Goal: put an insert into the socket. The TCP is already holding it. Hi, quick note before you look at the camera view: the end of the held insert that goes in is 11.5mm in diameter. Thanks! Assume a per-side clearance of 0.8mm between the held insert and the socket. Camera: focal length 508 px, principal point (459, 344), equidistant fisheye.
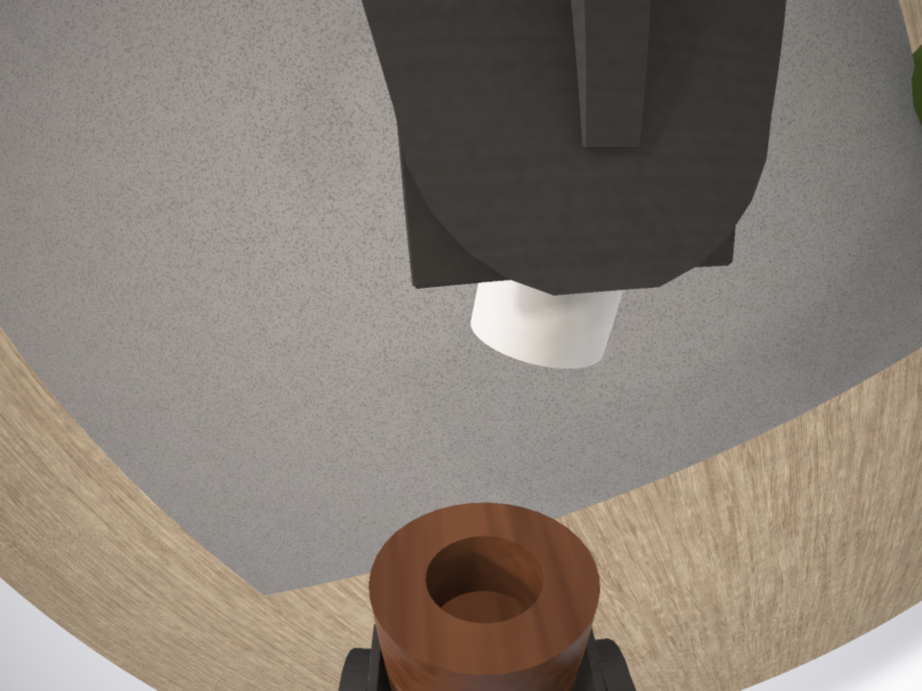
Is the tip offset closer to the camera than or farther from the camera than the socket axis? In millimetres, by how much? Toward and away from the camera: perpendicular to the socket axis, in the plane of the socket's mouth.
farther, 1.8 mm
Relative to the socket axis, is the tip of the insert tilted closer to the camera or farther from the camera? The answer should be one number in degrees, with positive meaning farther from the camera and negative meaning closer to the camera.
1
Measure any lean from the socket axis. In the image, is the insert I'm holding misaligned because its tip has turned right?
No
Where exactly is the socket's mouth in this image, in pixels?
(484, 576)
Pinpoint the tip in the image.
(538, 334)
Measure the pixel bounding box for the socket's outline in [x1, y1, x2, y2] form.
[425, 536, 543, 623]
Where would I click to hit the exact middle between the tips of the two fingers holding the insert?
(552, 245)
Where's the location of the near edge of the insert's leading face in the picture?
(540, 365)
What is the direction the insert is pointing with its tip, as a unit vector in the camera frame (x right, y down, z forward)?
[-0.17, 0.89, 0.43]
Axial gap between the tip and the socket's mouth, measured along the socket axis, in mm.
28.3 mm
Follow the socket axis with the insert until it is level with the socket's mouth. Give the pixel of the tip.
(521, 566)
